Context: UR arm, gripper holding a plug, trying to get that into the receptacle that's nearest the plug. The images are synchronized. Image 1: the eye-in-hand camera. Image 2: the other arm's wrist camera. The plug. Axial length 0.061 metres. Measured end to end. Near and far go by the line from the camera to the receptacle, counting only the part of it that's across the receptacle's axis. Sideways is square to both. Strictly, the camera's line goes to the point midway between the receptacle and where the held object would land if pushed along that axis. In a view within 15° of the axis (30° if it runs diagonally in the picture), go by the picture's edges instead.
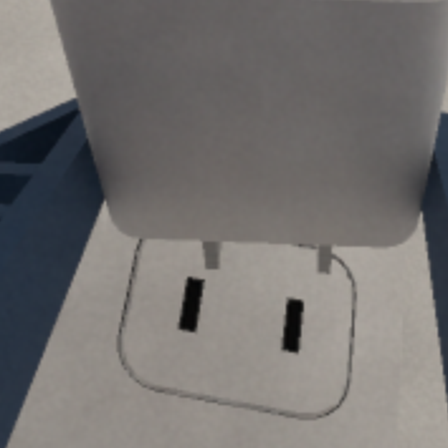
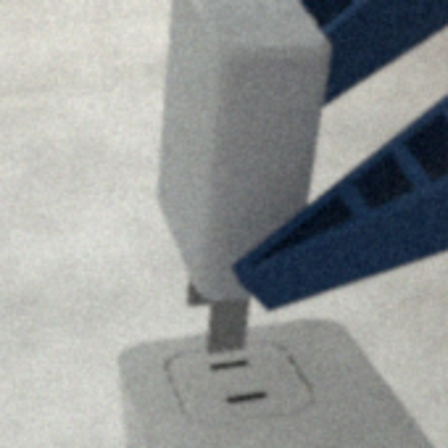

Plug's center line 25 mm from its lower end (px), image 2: [227, 206]
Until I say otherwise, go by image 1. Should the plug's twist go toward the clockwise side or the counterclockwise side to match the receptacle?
clockwise
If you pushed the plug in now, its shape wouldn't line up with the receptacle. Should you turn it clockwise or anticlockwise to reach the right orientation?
Turn it clockwise.
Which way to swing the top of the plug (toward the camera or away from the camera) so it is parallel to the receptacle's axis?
Away
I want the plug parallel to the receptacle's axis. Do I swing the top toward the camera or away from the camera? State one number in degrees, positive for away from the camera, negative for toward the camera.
10
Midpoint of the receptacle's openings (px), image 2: [237, 380]
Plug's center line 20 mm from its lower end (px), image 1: [267, 165]
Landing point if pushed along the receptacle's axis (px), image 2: [217, 383]
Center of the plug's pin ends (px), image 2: [214, 326]
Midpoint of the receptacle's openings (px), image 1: [242, 314]
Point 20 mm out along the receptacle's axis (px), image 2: [232, 276]
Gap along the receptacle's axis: 11.1 mm
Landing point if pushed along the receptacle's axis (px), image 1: [246, 288]
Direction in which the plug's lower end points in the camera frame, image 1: [-0.04, 0.57, 0.82]
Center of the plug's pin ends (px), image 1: [269, 247]
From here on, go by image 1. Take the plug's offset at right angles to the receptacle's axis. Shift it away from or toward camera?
Toward
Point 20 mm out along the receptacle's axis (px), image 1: [287, 239]
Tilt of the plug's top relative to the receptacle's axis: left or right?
Left
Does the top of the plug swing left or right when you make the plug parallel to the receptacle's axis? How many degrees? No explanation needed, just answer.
Right, 13°
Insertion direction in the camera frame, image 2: [0.03, 0.94, 0.34]
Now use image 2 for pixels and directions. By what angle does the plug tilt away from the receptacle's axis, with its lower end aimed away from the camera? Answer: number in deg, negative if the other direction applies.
14
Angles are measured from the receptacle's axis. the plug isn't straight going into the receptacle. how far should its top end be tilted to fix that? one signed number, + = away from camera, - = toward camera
+14°
